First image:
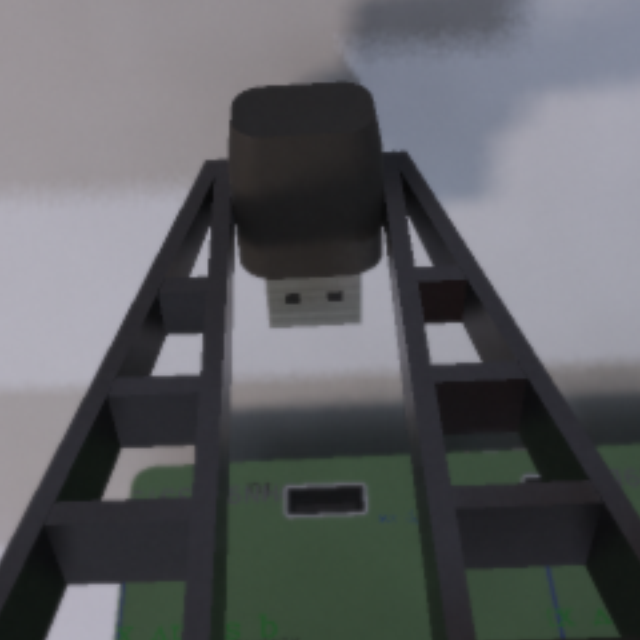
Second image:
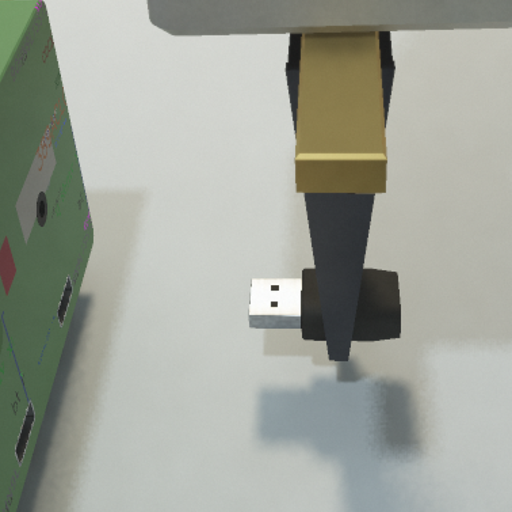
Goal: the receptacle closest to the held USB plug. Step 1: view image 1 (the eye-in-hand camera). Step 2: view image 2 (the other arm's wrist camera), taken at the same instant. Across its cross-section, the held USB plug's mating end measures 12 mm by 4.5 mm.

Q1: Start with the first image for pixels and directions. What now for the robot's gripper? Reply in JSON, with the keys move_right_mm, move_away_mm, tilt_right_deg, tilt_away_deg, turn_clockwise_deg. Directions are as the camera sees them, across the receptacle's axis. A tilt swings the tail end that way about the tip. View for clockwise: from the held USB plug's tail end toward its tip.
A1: {"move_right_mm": 0.1, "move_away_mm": 0.1, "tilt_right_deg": 0, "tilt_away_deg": 0, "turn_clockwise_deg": 0}
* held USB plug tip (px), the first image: (315, 314)
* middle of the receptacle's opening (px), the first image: (325, 500)
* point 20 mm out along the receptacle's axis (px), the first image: (321, 425)
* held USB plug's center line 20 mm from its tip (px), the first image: (308, 201)
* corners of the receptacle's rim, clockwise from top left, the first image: (286, 488), (363, 484), (365, 512), (287, 515)
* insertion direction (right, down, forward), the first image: [0.05, 0.75, 0.66]
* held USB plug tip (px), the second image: (250, 303)
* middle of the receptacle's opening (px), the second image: (64, 300)
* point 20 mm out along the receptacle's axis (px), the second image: (146, 302)
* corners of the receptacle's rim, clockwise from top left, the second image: (68, 275), (72, 289), (61, 327), (57, 312)
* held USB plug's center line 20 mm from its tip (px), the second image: (337, 303)
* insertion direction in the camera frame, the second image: [-0.99, 0.00, 0.15]
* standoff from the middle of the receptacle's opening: 4.46 cm
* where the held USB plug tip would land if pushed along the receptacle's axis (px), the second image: (64, 300)
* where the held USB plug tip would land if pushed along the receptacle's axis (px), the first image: (324, 500)
